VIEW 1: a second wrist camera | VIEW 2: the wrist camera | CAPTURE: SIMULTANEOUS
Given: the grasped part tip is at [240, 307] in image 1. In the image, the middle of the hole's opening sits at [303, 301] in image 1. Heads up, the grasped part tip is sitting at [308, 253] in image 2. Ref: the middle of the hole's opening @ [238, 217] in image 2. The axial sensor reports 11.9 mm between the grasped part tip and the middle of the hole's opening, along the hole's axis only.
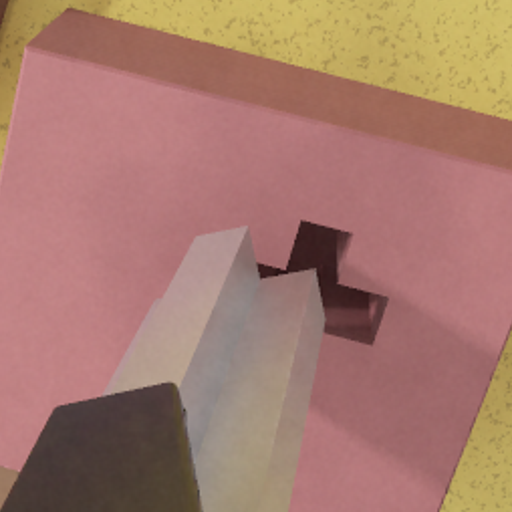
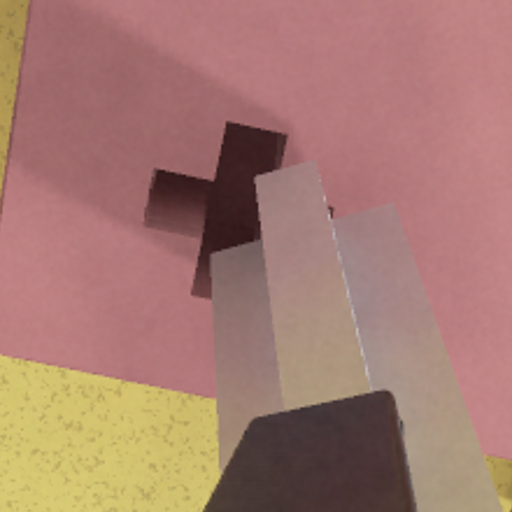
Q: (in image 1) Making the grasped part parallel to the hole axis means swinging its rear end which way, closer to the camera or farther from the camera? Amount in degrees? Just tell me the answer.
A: Farther, 1°

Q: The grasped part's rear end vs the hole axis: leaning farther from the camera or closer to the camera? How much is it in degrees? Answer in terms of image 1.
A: Closer, 1°

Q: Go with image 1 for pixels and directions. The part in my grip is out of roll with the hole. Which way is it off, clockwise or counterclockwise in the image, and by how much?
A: Counterclockwise, by 28°.

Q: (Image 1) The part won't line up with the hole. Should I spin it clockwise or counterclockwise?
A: Spin it 28° clockwise.

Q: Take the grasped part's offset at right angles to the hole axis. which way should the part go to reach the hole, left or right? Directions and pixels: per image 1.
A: right

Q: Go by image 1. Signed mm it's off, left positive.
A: 11.8 mm

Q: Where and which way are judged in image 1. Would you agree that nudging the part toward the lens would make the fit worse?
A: Yes
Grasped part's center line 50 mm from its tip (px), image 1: [203, 405]
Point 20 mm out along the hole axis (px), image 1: [302, 337]
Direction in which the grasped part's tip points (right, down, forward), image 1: [0.23, -0.42, 0.88]
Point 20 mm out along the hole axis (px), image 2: [233, 256]
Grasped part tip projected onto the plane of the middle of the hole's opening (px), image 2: [308, 230]
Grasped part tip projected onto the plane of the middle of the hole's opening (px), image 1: [243, 287]

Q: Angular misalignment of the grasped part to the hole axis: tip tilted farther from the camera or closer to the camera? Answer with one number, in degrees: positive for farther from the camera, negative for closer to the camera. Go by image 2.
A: -1
